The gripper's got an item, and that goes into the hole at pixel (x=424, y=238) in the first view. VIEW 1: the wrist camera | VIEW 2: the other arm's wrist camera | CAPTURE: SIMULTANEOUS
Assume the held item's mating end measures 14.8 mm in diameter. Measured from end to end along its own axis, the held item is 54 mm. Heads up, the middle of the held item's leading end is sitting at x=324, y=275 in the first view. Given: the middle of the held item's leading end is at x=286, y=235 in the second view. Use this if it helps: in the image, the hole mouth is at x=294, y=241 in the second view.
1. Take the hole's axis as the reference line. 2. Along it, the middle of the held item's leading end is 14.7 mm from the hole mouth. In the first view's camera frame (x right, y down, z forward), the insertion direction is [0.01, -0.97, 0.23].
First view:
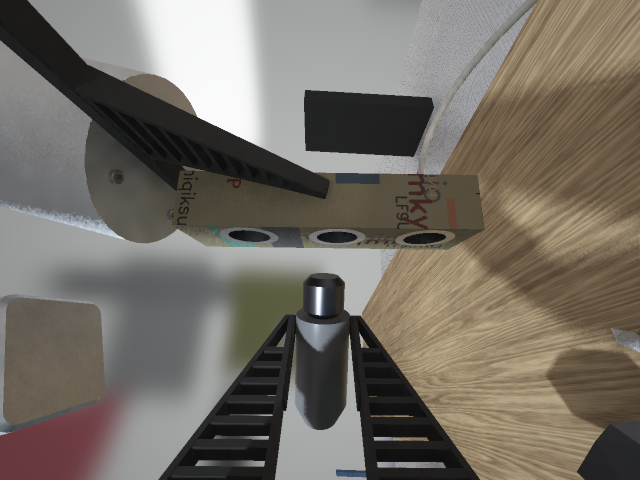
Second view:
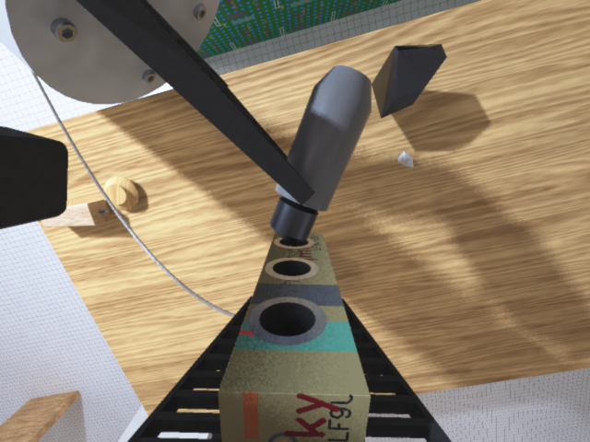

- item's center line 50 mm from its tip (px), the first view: x=320, y=406
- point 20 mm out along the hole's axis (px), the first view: x=428, y=292
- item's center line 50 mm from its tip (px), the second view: x=345, y=91
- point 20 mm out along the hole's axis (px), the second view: x=294, y=203
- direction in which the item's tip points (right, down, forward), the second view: [-0.38, 0.89, 0.27]
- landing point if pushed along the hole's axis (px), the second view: x=286, y=272
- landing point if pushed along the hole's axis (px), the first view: x=324, y=235

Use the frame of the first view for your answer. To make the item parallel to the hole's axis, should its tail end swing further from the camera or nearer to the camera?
nearer

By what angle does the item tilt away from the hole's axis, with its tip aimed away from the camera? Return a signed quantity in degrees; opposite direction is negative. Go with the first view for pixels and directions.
-20

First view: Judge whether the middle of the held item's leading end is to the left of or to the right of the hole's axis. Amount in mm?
left, 36.1 mm

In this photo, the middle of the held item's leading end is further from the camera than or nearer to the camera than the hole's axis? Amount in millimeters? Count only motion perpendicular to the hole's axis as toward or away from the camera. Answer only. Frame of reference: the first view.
nearer, 9.0 mm

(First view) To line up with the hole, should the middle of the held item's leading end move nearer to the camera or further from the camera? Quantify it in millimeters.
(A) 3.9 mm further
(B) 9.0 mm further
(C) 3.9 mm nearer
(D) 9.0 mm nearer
B

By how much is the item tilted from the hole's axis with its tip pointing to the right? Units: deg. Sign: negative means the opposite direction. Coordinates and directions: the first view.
5
